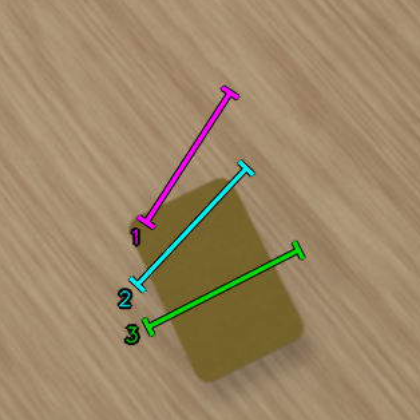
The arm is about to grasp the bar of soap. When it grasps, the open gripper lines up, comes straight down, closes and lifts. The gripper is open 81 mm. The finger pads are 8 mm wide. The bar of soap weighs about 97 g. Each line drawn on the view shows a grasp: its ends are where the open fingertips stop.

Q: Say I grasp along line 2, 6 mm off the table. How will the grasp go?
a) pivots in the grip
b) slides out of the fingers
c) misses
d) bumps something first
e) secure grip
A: e
